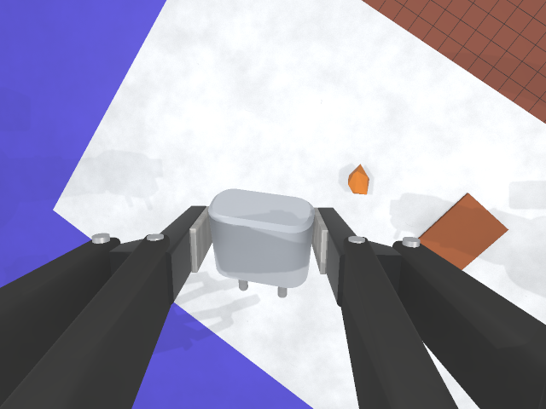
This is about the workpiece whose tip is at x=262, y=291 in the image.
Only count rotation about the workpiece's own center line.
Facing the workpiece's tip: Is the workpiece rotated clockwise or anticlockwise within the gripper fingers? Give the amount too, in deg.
anticlockwise, 12°

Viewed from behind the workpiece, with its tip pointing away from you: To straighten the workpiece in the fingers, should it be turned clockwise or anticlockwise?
anticlockwise

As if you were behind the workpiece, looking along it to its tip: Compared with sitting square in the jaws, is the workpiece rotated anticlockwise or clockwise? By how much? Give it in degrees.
clockwise, 12°

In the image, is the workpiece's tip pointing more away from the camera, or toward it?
away
